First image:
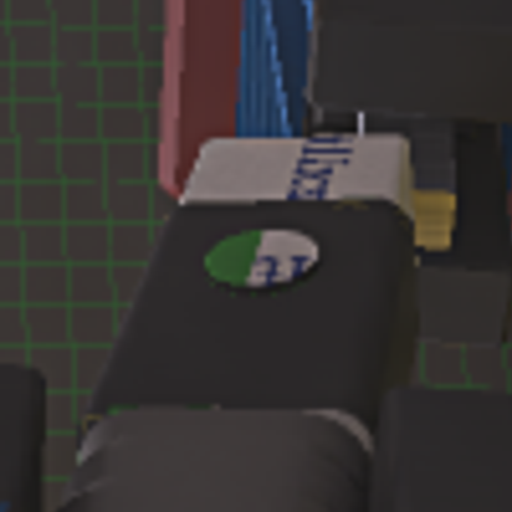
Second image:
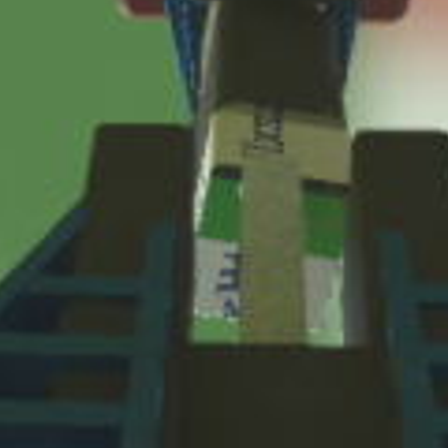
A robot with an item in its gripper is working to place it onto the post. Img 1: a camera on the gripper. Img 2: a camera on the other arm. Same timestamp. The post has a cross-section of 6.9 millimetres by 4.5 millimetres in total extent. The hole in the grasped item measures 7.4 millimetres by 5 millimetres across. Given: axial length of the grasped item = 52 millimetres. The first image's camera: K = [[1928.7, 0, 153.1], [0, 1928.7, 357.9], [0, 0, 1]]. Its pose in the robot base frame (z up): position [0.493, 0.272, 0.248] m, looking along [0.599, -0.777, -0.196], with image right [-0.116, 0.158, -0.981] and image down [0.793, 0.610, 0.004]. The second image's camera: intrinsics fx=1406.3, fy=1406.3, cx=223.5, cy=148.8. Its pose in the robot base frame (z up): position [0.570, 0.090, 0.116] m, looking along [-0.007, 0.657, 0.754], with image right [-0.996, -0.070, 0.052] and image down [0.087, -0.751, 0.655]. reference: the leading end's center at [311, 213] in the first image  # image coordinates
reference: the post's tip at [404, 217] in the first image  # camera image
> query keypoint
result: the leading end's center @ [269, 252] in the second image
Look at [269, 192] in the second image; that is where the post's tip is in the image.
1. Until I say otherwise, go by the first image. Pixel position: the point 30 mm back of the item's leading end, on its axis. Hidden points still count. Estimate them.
[242, 448]
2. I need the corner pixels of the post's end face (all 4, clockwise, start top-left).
[359, 185], [456, 194], [448, 249], [353, 240]
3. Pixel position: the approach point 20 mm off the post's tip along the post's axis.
[406, 365]
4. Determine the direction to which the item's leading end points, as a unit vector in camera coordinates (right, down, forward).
[0.20, -0.52, 0.83]
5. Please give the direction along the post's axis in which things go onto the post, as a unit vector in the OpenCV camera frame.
[0.10, -0.53, 0.84]
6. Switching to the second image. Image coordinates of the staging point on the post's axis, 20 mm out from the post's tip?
[268, 66]
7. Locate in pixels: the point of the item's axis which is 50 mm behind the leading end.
[261, 19]
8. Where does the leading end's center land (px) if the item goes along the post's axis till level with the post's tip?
[269, 258]
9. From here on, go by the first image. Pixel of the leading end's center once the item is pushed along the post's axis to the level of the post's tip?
[311, 207]
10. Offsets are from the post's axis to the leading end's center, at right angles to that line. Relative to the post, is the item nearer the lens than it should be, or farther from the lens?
Nearer
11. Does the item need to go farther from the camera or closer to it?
Farther from the camera, by 1 mm.
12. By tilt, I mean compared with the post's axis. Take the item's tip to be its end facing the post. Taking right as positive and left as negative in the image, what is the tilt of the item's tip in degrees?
6°
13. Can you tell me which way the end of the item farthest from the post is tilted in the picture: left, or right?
Left
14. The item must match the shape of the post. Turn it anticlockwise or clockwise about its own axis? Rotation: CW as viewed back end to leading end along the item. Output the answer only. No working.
clockwise
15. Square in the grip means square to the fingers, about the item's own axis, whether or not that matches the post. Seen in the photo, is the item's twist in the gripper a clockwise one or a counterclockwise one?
It's a counterclockwise twist.
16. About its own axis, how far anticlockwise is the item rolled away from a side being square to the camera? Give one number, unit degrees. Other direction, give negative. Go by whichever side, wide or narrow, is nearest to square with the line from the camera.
19
